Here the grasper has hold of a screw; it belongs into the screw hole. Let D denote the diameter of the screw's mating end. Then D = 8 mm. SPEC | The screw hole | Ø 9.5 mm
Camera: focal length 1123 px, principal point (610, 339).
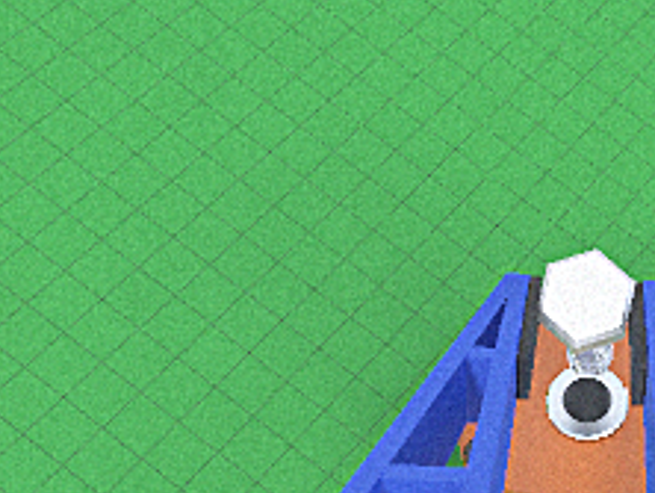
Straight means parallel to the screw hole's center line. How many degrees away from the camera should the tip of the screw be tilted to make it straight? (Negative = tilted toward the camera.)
-17°

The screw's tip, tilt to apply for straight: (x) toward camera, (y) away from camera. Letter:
x

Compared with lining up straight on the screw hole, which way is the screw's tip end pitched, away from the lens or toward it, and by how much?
Away from the lens, 17°

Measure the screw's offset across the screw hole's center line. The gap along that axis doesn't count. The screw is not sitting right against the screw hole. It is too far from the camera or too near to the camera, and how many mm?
Too far from the camera, by 1.9 mm.

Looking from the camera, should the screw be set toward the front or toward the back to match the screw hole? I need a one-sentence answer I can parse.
It should be set toward the front.
